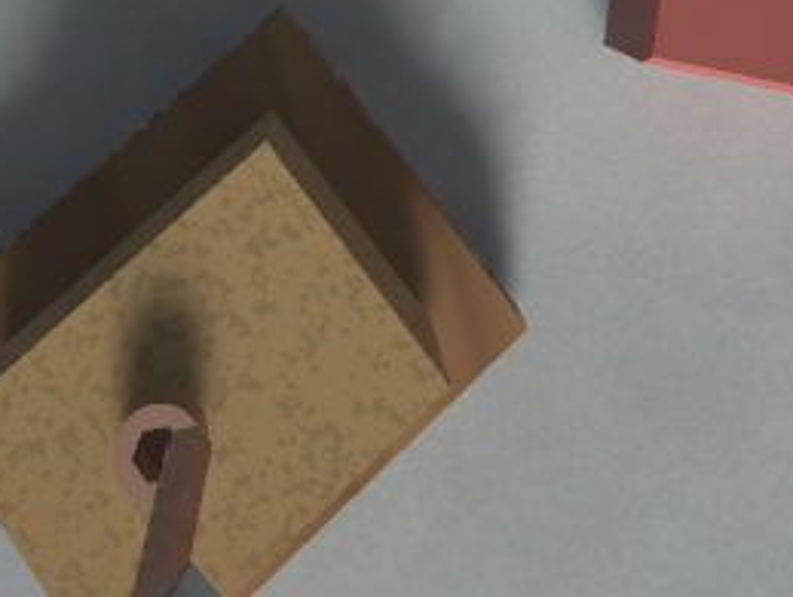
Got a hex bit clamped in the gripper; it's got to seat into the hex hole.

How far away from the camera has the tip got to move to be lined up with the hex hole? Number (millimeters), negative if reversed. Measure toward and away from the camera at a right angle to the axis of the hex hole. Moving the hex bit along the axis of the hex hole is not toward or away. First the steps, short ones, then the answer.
Tip at (189, 446), hex hole at (158, 454)
Gap along the axis ≈ 16.8 mm
Pushed straight in, it lands at (205, 374)
Its miss has a component of 89.4 px towards the camera
Scale that way ≈ 14.02 px/mm
Offset = 89.4 / 14.02 = 6.4 mm
=> 6.4
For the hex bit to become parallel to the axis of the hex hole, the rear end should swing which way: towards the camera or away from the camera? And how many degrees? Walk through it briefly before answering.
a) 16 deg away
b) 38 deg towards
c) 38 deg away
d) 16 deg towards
If it were straight, the hex bit would be seen about 17° from end-on
It's seen about 33° from end-on
Its rear end leans 33 - 17 = 16° away from the camera, so its tip points towards the camera
=> d
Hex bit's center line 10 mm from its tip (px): (167, 547)
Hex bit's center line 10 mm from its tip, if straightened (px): (176, 501)
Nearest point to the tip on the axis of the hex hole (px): (134, 540)
